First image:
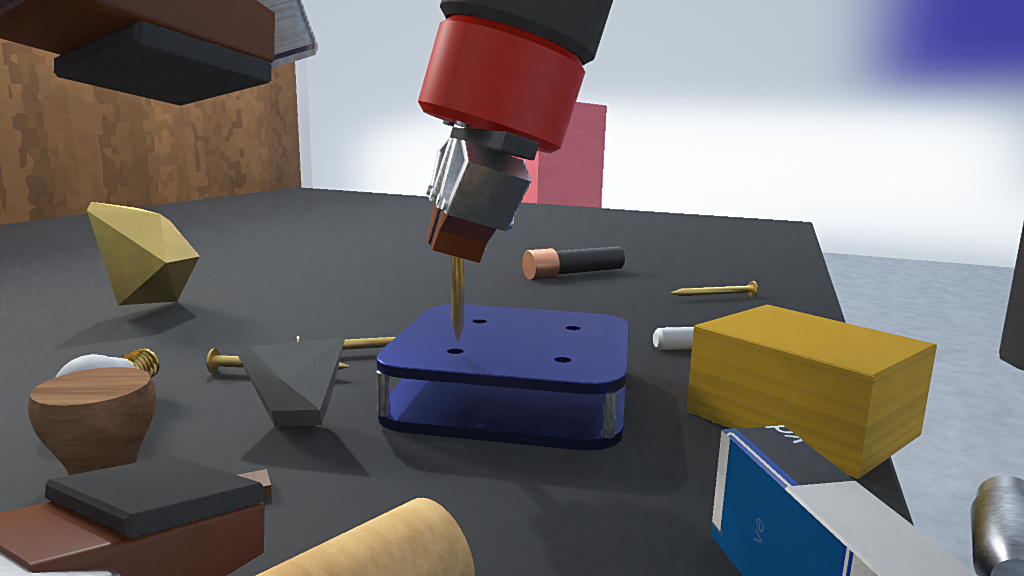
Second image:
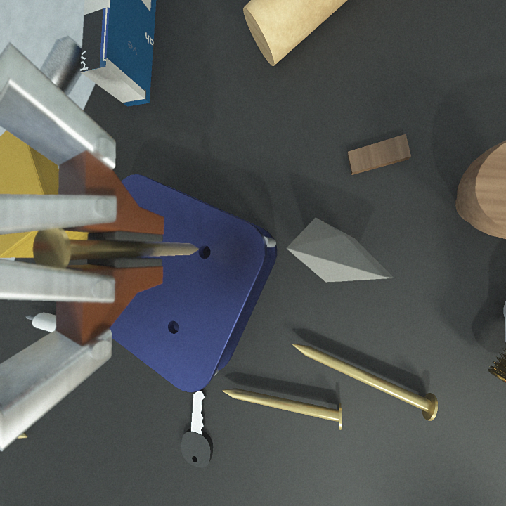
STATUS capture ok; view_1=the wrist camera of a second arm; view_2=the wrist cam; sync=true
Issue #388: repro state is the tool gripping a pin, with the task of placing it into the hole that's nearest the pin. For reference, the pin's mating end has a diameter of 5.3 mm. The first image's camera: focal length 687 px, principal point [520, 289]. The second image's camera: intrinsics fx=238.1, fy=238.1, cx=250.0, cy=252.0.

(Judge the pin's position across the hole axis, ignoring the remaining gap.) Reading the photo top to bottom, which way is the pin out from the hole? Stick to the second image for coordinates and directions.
Toward the top
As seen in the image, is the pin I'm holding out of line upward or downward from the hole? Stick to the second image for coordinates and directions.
upward
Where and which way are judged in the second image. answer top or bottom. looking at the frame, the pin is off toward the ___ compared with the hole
top
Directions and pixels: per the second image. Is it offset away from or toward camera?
Away
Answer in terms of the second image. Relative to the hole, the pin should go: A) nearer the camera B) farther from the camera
A
